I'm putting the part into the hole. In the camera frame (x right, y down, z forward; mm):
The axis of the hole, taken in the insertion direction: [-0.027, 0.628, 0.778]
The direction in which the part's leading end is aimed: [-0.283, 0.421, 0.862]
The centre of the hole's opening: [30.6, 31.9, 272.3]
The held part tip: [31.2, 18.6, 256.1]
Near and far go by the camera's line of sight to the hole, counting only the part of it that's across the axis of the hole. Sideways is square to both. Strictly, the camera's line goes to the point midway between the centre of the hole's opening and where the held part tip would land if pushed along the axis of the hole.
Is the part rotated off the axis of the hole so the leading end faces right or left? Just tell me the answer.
left

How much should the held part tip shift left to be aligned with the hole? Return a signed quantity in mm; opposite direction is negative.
0

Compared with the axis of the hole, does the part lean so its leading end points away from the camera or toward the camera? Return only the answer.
away
